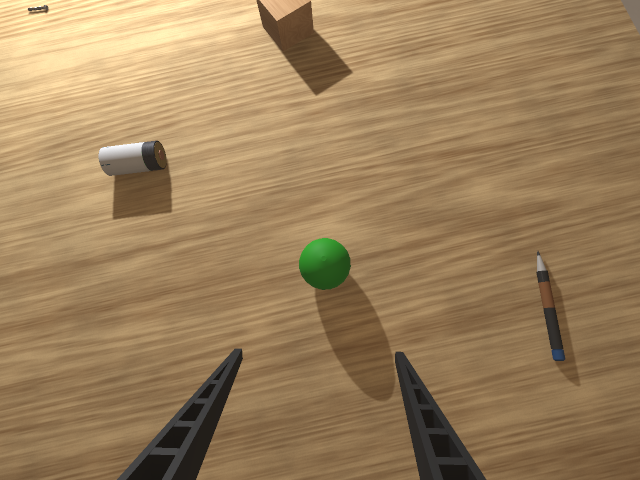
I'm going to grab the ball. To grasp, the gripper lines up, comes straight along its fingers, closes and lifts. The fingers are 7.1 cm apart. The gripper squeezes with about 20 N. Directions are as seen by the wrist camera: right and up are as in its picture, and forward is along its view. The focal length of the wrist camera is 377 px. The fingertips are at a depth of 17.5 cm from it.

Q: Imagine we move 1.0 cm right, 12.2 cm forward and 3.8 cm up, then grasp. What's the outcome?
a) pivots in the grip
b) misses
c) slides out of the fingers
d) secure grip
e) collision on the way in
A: d

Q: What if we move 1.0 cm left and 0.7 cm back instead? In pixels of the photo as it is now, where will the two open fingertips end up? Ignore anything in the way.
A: [216, 358] and [375, 362]
